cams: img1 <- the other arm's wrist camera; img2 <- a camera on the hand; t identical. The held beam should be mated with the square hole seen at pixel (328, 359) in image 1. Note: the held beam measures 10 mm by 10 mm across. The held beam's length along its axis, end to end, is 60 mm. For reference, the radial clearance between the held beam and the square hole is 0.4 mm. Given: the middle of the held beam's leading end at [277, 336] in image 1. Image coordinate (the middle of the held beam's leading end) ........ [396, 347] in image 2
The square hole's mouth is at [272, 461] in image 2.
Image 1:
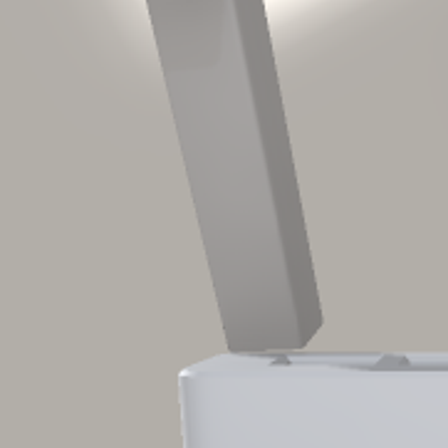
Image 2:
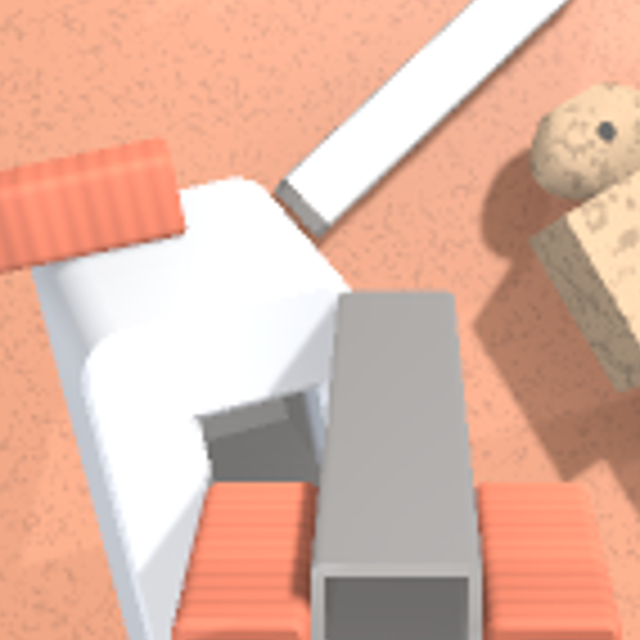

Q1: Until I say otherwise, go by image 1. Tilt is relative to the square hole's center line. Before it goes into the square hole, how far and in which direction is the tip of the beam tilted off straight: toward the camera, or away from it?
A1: 15° away from the camera

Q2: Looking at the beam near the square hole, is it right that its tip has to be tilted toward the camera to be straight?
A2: Yes

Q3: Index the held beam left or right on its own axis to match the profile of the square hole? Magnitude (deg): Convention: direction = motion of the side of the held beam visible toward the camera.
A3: right, 10°

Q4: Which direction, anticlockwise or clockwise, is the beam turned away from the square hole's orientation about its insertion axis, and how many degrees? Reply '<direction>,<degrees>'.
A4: clockwise,10

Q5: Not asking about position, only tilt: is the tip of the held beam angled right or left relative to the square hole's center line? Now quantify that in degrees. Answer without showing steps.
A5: right, 8°

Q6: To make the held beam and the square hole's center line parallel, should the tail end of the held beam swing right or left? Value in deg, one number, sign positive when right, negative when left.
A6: 8

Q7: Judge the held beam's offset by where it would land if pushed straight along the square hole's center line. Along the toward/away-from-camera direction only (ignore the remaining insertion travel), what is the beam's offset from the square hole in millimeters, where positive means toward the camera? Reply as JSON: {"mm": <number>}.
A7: {"mm": -13.5}

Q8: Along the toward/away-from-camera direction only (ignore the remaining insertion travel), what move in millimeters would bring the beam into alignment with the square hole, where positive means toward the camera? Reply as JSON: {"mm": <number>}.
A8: {"mm": 13.5}

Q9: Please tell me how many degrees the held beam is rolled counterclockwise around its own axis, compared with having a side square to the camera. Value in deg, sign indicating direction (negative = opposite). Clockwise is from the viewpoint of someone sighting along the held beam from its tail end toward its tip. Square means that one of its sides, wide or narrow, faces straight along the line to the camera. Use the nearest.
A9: -22
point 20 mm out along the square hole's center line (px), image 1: [321, 180]
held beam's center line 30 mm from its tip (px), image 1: [223, 84]
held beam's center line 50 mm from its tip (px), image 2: [396, 572]
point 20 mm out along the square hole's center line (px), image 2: [330, 556]
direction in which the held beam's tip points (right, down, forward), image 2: [-0.01, -0.38, 0.92]
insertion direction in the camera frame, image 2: [-0.29, -0.42, 0.86]
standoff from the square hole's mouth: 1.8 mm
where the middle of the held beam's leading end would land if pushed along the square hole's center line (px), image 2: [390, 340]
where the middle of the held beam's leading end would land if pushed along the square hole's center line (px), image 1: [277, 350]
